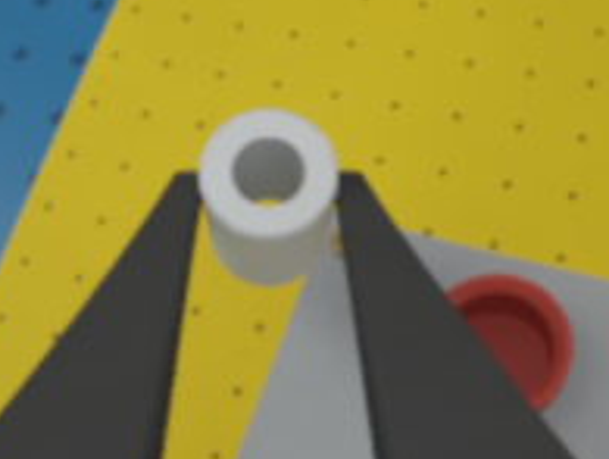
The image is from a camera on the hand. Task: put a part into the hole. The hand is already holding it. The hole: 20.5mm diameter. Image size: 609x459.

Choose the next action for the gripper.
Swing the part's top 9° to the left and 8° away from the viewer, pivoting on its lower end. Move the part 33.7 mm to the right and 25.6 mm toward the viewer. Then push it straight in.
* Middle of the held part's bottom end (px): [268, 230]
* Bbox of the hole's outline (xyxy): [437, 289, 555, 402]
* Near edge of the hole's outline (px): [511, 400]
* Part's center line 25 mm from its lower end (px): [268, 179]
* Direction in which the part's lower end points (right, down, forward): [0.00, 0.47, 0.88]
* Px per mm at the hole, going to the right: 5.8
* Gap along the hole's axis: 12.1 mm
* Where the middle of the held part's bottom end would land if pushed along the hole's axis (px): [280, 255]
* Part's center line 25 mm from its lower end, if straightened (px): [238, 164]
